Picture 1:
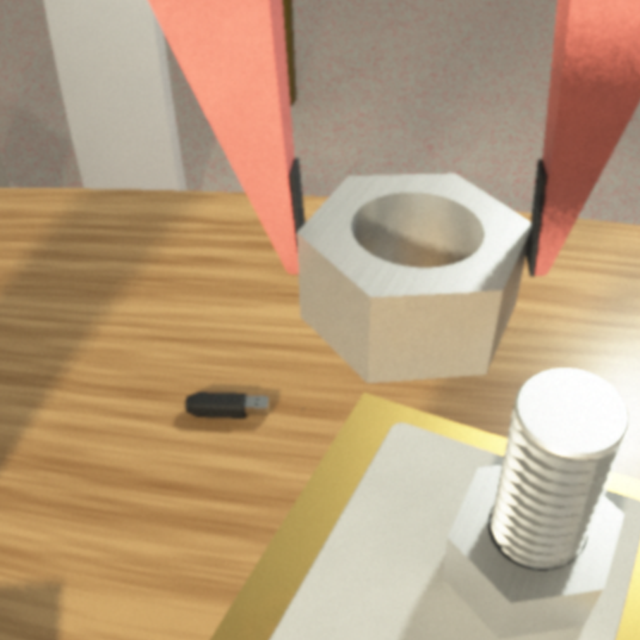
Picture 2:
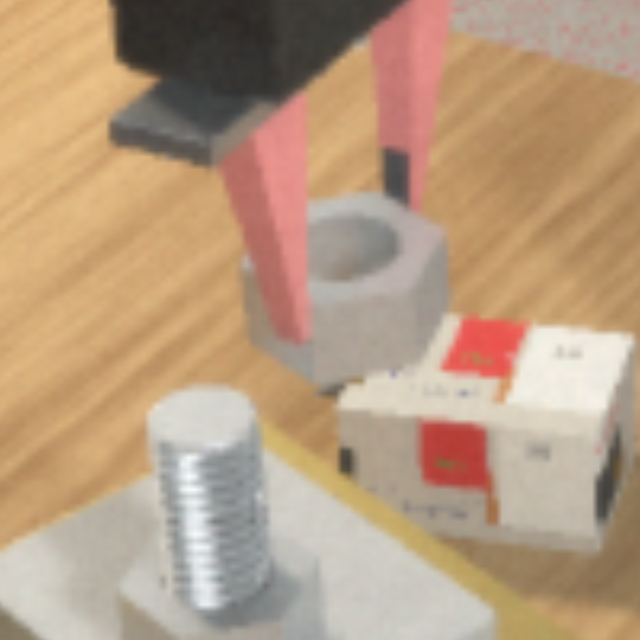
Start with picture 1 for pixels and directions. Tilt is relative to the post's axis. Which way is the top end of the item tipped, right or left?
It's tipped right.
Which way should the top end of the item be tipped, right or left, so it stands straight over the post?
It should be tipped left.
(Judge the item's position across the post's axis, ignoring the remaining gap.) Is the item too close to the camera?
No.
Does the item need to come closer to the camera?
Yes.
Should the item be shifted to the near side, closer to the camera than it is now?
Yes
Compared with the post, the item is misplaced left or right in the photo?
Left
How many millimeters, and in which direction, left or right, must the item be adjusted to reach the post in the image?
34.8 mm, right
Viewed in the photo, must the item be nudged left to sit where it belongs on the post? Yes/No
No
